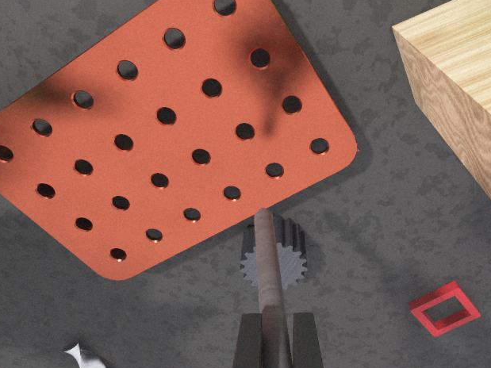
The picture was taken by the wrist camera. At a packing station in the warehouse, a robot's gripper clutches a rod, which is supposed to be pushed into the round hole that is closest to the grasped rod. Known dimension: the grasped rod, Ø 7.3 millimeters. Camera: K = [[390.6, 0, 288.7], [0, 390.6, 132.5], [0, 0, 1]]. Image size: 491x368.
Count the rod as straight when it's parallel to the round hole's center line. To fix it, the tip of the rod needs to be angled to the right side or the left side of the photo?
It needs to be angled to the right side.
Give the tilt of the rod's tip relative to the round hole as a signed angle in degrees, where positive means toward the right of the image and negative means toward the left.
-5°
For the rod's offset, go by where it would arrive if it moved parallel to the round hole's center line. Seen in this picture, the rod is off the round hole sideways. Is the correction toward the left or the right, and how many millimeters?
Toward the right, 4.4 mm
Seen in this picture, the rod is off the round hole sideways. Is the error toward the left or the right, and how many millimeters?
Toward the left, 4.4 mm
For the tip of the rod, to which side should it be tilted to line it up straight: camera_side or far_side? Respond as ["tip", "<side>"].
["tip", "camera_side"]
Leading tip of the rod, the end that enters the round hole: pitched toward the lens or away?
Away
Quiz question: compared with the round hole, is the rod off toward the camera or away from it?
Toward it
